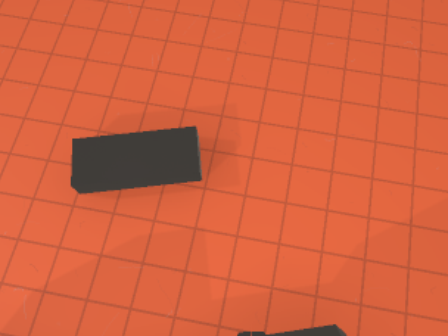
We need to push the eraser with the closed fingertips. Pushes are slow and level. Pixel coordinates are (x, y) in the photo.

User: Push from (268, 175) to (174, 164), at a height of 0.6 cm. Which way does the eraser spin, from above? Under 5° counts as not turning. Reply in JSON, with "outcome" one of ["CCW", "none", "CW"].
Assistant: {"outcome": "none"}
